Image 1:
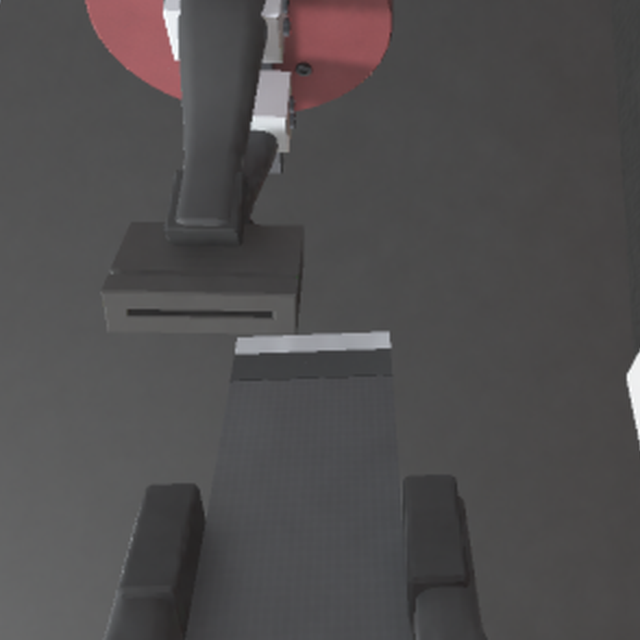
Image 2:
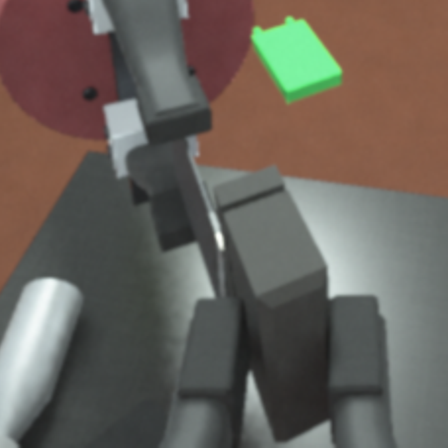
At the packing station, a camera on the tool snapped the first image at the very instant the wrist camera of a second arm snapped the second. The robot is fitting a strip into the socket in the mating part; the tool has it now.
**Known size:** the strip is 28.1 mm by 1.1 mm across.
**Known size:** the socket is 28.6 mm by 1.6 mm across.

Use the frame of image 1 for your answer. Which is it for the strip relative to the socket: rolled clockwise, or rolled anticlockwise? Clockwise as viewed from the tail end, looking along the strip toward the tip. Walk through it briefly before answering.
Across its tip, its midline runs from (238, 339) to (388, 333)
Matched to the socket, that would run from (238, 335) to (388, 337)
So it's rolled about 4° anticlockwise
So: Anticlockwise
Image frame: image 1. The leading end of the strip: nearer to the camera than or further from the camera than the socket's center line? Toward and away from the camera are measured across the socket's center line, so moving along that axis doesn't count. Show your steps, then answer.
Image 1: tip at (313, 336), socket at (200, 314)
Image 2: tip at (227, 296), socket at (253, 250)
Let g be the gap along the axis, d the offset away from image 1's camera, and s the offset to the right in image 1
s ≈ 21.9 mm
In image 1 it looks -0.1 mm out along the axis: 0.7 g + 0.71 d - 0.07 s = -0.1
In image 2 it looks -8.3 mm across the axis (right is positive): 1.0 d - 0.03 s = -8.3
Solving: g = 9.8 mm, d = -7.6 mm
So: Nearer
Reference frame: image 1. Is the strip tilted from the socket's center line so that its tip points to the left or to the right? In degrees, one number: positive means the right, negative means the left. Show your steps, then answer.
Tip at (313, 336)
30 mm back along its center line: (305, 486)
If it were straight, that would be at (304, 485)
The difference has a component of 1.5 px to the right
At about 6.67 px/mm, that's 1.5 / 6.67 = 0.2 mm
Its tail end leans asin(0.2 / 30) = 0° that way
So: 0
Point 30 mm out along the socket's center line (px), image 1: (167, 446)
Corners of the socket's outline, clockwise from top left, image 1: (127, 310), (273, 312), (273, 318), (128, 316)
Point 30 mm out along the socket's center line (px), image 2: (209, 145)
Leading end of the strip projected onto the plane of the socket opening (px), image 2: (241, 337)
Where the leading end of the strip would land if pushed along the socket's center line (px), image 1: (316, 299)
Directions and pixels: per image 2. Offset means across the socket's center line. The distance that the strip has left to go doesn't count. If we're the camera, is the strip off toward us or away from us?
away from us
